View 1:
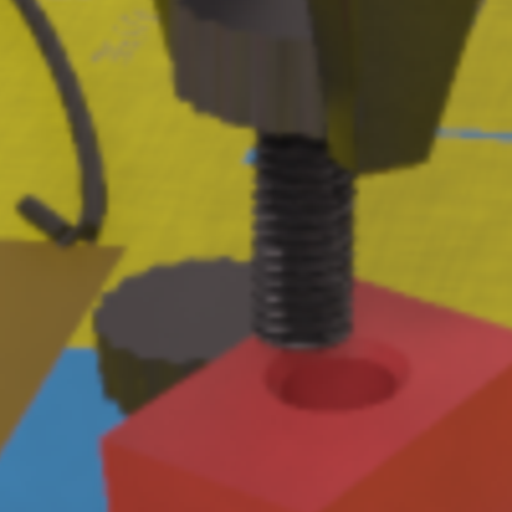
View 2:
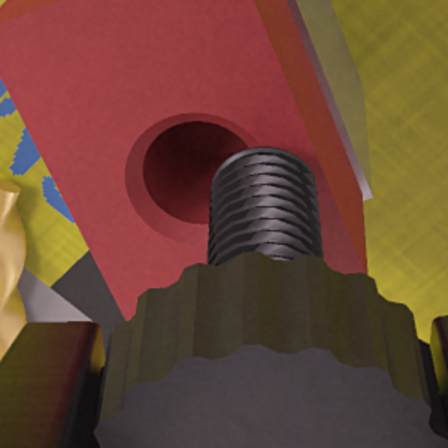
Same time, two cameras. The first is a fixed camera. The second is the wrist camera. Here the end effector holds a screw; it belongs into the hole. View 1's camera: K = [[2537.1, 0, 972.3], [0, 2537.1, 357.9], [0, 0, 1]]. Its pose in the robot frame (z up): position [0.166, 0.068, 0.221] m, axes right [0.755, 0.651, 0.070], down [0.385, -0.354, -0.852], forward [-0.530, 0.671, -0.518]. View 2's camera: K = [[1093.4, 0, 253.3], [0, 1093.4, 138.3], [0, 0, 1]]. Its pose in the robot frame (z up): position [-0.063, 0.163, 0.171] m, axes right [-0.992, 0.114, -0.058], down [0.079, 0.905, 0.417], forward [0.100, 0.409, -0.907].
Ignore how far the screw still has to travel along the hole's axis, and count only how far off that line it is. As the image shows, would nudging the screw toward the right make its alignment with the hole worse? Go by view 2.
Yes

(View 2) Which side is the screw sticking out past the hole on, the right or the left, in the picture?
right

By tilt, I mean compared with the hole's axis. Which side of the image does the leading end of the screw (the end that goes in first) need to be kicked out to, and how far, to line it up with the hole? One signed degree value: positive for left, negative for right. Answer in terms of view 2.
-5°

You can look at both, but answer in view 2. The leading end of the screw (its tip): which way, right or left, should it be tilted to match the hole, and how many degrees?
Right, 5°

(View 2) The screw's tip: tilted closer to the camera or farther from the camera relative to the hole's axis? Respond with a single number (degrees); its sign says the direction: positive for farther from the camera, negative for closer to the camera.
-7

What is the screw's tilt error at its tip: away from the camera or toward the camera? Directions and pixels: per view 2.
The tip is off by 7° toward the camera.

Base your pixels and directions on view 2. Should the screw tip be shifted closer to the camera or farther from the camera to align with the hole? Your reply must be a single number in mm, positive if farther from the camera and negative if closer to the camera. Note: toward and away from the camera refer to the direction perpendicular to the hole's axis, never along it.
1

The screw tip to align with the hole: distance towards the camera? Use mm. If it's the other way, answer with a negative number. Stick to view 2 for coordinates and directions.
-1
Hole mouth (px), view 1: [338, 373]
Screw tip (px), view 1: [301, 332]
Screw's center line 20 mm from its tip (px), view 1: [305, 171]
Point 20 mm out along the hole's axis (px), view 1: [327, 220]
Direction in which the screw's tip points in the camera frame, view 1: [-0.13, 0.91, 0.40]
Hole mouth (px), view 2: [198, 180]
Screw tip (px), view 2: [263, 188]
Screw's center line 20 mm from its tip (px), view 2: [265, 310]
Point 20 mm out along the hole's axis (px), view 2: [176, 275]
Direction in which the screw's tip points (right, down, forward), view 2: [0.00, -0.53, 0.85]
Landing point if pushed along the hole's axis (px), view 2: [264, 180]
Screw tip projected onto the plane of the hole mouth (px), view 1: [302, 347]
